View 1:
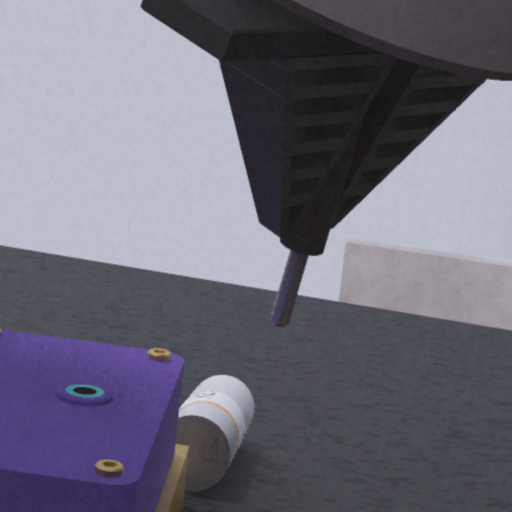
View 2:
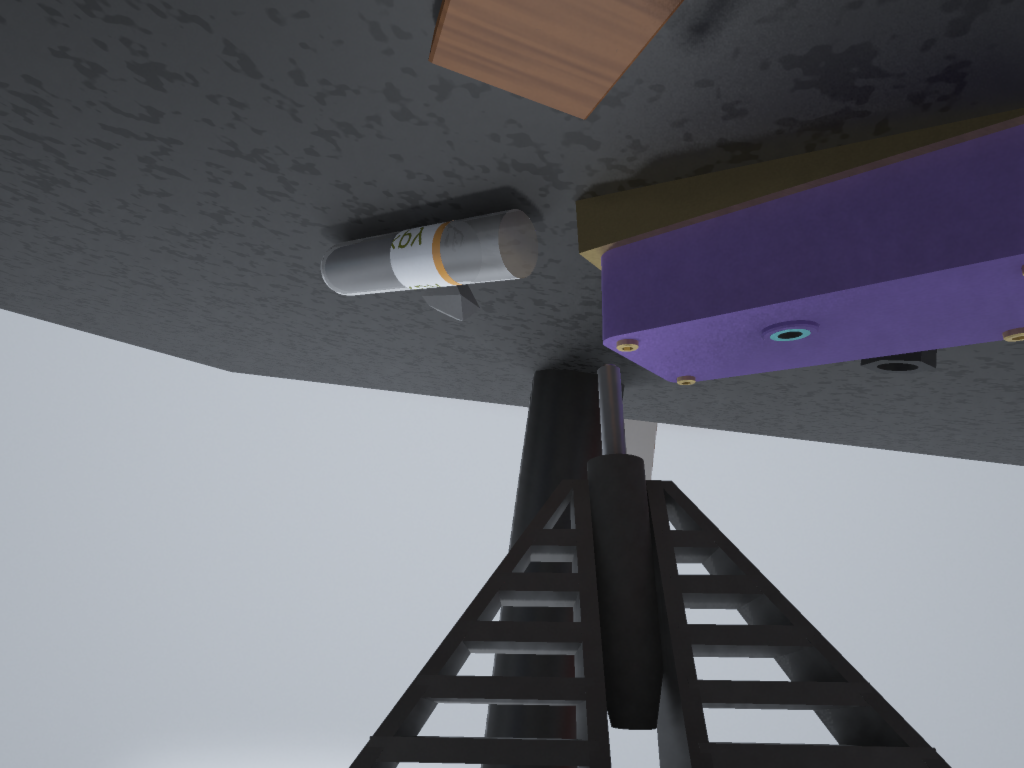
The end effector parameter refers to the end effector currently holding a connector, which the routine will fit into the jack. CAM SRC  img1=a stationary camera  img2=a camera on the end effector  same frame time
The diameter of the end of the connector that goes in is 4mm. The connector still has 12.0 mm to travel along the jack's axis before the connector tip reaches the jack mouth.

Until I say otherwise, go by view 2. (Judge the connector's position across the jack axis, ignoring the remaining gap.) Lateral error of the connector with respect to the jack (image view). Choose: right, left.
Left
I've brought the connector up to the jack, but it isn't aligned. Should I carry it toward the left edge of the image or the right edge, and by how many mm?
The right edge, 33.6 mm
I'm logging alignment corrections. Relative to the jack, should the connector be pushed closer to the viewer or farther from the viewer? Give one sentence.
It should be pushed farther from the viewer.
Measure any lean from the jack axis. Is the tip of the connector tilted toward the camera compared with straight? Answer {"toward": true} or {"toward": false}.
{"toward": false}
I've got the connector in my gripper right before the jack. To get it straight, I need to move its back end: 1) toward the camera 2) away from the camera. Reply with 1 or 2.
2
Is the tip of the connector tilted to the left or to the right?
The tip is tilted to the left.
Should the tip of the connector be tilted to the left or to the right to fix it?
The tip should be tilted to the right.
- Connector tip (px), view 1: (278, 323)
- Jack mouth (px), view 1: (84, 391)
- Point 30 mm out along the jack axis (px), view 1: (99, 243)
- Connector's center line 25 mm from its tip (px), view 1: (310, 214)
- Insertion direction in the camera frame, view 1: [-0.10, 0.99, 0.14]
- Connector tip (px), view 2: (608, 367)
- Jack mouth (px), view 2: (789, 335)
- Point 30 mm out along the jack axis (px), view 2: (805, 479)
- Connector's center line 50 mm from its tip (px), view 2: (630, 680)
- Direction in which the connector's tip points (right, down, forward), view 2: [0.01, -0.90, 0.44]
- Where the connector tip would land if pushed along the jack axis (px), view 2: (607, 305)
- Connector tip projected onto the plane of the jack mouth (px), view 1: (272, 379)
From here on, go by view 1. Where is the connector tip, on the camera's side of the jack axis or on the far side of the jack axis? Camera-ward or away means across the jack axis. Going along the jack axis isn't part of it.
Far side
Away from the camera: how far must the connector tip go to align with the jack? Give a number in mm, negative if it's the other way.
-21.2
